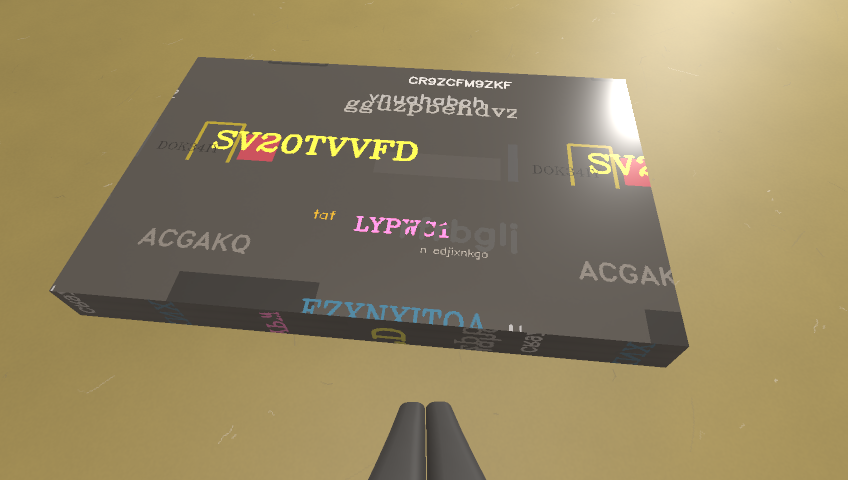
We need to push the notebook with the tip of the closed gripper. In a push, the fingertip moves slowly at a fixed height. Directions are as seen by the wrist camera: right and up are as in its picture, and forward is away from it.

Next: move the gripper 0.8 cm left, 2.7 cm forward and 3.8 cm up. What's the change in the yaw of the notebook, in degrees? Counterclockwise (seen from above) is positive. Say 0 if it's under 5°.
0
